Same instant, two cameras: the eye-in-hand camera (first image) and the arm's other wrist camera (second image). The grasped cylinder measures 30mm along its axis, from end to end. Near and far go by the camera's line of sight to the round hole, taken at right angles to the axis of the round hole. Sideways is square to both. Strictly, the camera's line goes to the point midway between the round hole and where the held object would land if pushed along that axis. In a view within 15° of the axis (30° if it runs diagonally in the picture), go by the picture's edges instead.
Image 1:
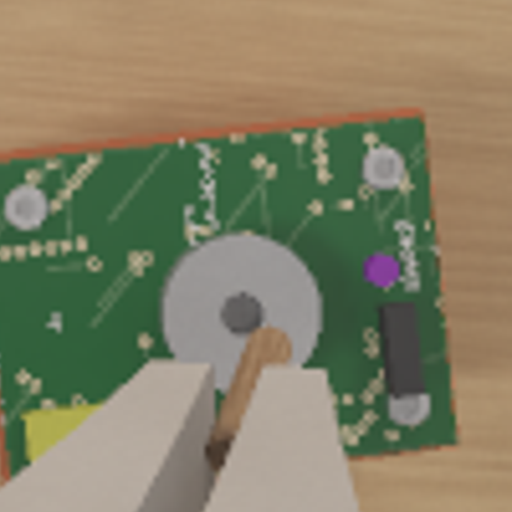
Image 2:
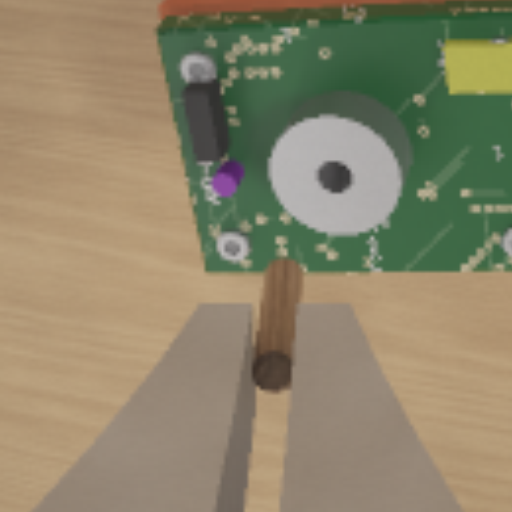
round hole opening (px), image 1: (242, 314)
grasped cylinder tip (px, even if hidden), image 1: (269, 346)
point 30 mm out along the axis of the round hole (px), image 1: (274, 335)
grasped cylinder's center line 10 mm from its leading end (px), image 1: (258, 379)
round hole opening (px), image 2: (334, 177)
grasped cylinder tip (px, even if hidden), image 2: (284, 274)
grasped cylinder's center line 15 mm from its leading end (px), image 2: (279, 320)
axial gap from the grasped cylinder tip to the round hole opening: 26.4 mm
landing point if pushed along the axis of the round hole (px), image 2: (334, 168)
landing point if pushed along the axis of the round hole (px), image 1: (242, 326)

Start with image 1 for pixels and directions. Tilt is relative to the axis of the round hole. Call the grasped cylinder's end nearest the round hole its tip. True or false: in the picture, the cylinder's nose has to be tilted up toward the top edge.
False

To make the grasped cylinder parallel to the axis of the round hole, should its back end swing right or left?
right

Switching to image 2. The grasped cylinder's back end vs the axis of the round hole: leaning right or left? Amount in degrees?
6° right

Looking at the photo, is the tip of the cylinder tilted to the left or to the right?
To the left.
